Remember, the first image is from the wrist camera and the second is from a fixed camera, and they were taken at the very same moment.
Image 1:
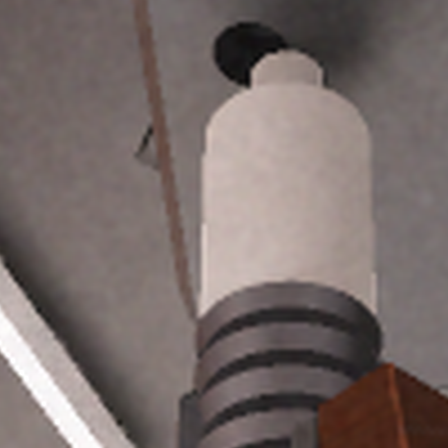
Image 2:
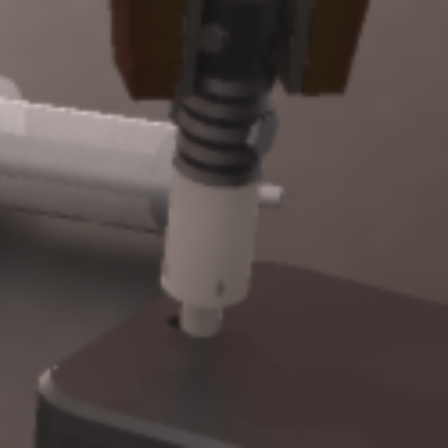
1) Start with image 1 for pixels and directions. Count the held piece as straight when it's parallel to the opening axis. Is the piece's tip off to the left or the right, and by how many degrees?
The left, 7°
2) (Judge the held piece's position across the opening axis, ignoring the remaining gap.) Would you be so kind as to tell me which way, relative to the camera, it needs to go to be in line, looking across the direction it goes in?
Toward the camera
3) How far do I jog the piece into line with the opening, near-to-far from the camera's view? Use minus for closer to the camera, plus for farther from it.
-1.0 mm
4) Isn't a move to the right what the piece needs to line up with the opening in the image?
No
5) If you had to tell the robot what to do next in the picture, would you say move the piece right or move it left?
I'd say move it left.
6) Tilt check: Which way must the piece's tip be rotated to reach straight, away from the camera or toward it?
The tip must be rotated 7° away from the camera.
